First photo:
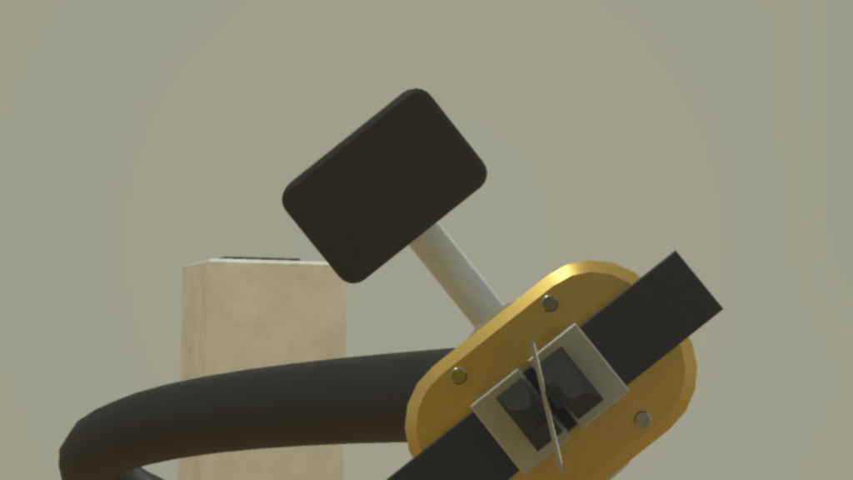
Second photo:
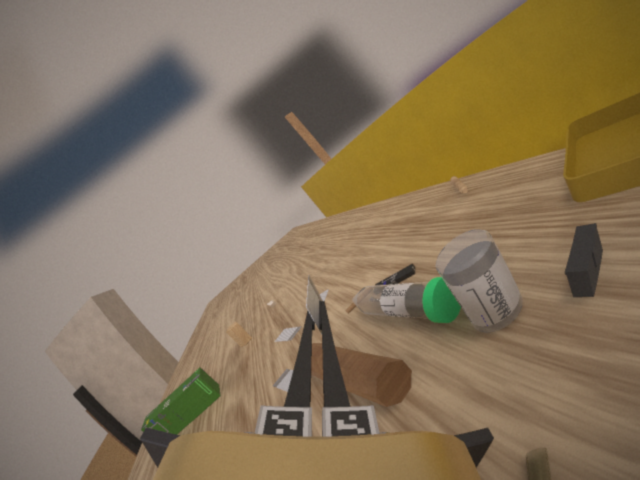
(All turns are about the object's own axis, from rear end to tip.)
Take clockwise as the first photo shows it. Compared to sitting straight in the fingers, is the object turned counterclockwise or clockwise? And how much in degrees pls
clockwise, 26°
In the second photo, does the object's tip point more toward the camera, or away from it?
away
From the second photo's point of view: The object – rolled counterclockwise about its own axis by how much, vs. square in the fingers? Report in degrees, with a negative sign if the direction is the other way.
26
